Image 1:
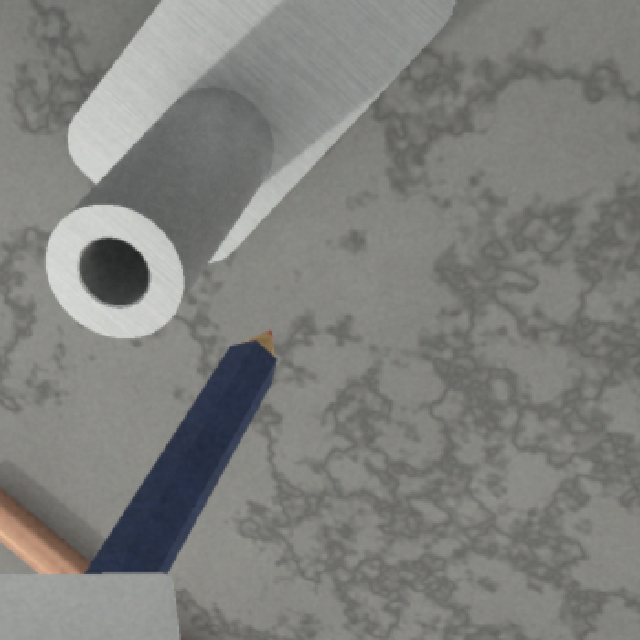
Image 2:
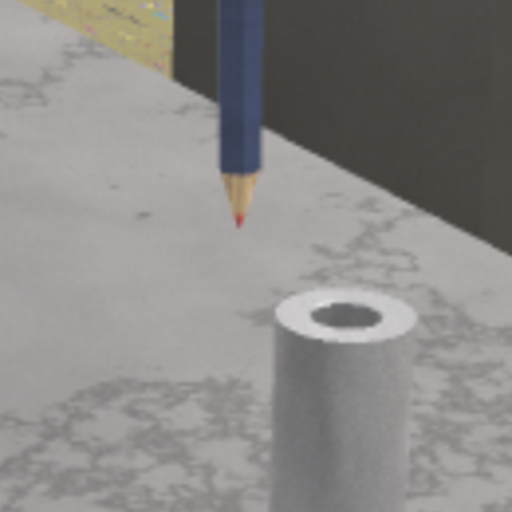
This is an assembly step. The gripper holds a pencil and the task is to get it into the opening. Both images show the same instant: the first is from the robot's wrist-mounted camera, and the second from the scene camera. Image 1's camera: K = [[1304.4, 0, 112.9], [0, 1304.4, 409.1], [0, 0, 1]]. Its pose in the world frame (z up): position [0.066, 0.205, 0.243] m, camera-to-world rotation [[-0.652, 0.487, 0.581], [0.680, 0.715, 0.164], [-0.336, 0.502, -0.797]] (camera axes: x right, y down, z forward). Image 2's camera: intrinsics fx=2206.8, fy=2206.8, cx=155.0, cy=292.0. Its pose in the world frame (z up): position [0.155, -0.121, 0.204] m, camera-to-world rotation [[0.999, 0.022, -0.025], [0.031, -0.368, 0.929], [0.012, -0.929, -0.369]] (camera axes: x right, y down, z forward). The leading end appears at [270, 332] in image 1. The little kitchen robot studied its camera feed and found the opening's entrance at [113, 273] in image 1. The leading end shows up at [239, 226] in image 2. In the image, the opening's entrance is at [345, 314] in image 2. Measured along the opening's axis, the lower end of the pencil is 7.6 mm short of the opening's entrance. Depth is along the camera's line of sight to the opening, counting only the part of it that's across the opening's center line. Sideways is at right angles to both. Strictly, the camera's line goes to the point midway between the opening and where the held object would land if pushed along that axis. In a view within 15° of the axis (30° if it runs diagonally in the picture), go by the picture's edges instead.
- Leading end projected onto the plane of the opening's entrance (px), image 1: [281, 310]
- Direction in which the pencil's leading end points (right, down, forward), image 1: [0.35, -0.47, 0.82]
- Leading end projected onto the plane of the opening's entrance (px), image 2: [238, 266]
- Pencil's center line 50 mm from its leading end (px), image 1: [167, 505]
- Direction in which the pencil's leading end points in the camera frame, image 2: [0.01, 0.92, 0.40]
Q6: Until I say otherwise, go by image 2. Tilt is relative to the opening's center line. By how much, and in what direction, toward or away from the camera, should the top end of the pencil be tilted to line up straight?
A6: 2° away from the camera
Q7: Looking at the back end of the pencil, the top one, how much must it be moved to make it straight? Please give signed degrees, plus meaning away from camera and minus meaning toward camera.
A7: +2°
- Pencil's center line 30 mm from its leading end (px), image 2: [240, 63]
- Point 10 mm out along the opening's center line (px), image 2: [348, 259]
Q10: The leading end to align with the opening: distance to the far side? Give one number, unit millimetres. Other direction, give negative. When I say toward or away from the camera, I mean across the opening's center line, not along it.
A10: -20.8
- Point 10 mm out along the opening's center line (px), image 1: [91, 300]
